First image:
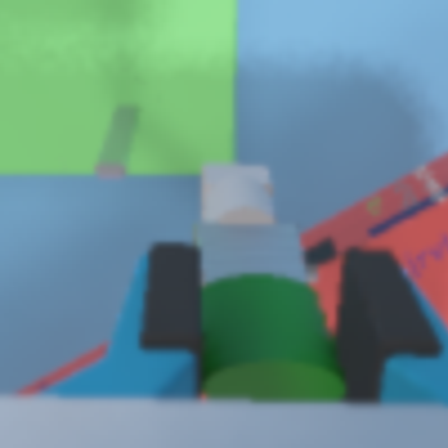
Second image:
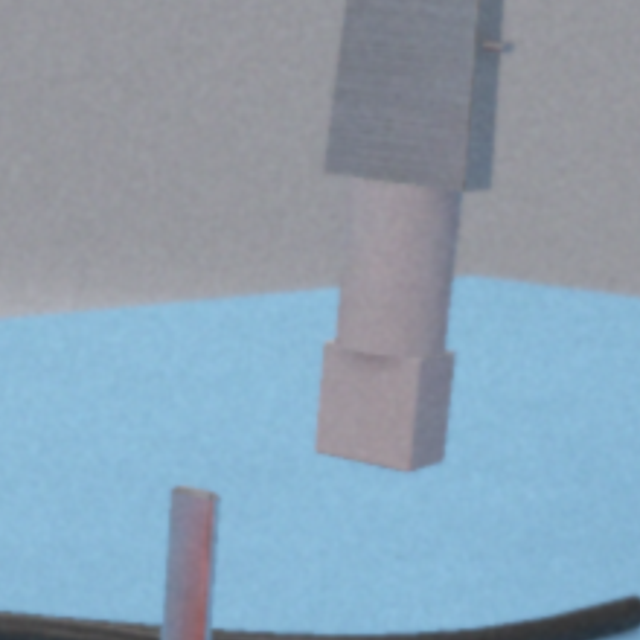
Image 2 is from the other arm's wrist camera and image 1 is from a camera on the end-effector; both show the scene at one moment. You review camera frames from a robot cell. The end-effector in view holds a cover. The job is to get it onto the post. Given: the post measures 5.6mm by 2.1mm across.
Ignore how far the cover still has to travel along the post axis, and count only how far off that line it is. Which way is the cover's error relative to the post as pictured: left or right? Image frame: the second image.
Right
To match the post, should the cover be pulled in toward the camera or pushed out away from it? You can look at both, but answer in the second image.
Pushed out
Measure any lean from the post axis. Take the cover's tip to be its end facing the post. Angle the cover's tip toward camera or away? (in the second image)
toward
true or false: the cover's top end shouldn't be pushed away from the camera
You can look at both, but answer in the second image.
false
